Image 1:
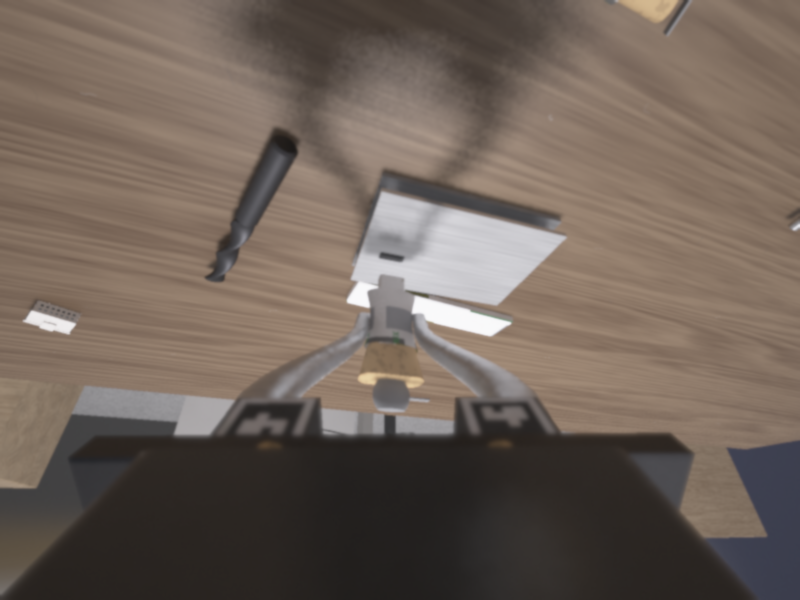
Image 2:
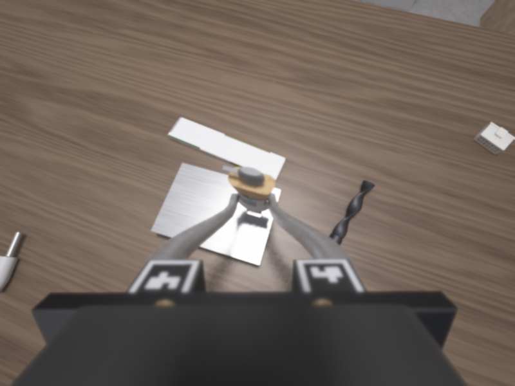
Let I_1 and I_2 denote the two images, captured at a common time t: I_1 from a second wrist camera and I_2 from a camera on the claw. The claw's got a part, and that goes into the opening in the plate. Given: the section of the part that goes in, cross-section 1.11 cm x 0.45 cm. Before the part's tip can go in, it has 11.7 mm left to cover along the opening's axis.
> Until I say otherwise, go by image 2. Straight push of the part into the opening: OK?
Yes. It's lined up and straight, so push it straight in.
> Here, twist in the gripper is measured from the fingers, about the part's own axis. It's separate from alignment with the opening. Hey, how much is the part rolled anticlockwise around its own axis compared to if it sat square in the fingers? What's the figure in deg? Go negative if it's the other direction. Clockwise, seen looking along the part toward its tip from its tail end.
-17
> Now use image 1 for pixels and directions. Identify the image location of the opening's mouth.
[391, 257]
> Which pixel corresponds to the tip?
[391, 278]
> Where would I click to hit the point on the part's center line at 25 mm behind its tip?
[391, 329]
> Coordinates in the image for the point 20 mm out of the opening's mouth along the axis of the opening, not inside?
[391, 294]
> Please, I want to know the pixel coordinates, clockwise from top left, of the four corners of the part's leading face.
[380, 273], [404, 277], [401, 283], [378, 279]
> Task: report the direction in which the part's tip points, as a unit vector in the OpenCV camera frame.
[-0.01, -0.84, 0.54]
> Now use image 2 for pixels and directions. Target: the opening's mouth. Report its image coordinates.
[254, 211]
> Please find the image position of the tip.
[253, 207]
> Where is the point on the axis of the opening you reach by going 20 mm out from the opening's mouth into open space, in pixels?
[253, 203]
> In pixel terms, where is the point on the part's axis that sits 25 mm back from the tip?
[252, 194]
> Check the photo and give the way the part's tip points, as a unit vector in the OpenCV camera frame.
[0.01, 0.35, 0.94]
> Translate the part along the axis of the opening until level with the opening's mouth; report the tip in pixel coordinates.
[254, 211]
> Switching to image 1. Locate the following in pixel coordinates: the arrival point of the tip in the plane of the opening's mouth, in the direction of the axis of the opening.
[391, 257]
